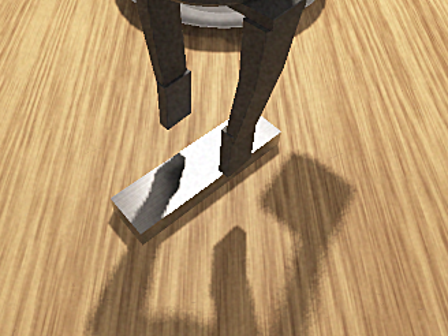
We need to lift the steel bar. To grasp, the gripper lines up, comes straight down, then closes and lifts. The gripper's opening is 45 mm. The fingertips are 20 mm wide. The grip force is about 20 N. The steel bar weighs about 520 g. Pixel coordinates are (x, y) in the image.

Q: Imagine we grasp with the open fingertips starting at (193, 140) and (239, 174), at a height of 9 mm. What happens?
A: It's held firmly, and lifts cleanly.
